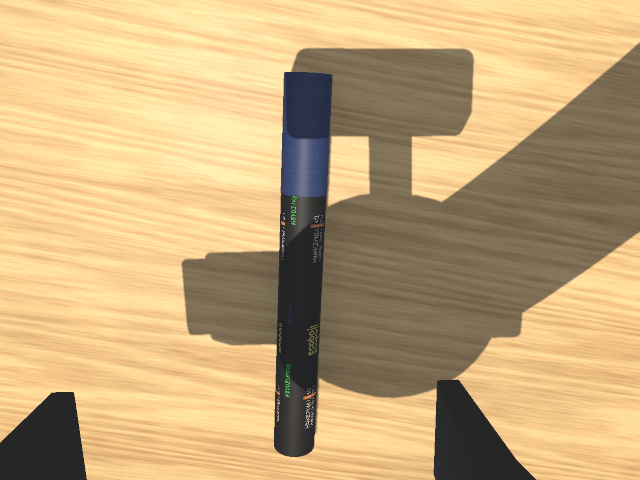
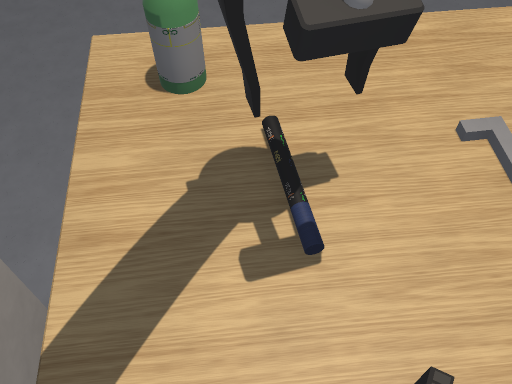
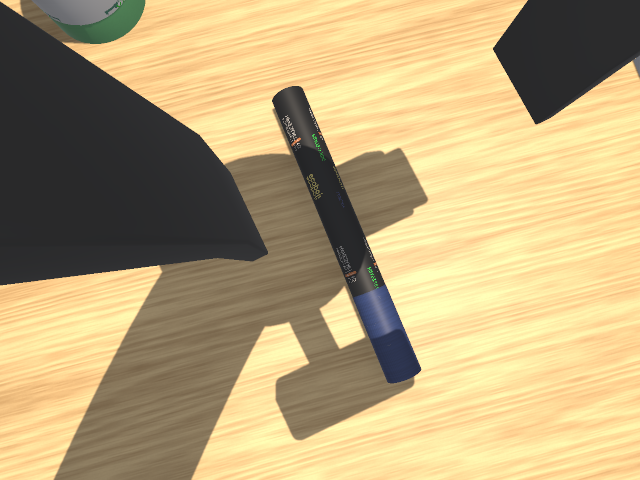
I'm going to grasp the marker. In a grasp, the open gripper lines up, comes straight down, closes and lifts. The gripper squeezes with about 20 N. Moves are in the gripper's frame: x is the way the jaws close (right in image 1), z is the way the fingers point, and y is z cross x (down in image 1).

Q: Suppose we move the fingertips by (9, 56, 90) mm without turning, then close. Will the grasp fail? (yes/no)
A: no

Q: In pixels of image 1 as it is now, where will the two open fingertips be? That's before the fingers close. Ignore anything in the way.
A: (216, 425) and (398, 419)

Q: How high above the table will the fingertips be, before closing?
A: 8 mm

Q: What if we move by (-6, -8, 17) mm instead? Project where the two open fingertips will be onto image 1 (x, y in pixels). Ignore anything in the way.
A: (81, 366) and (393, 356)
